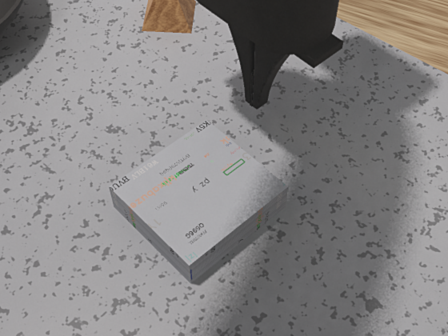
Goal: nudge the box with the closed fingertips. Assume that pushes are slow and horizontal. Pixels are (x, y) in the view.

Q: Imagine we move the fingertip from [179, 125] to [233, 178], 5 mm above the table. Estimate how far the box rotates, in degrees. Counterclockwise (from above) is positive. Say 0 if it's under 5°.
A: -34
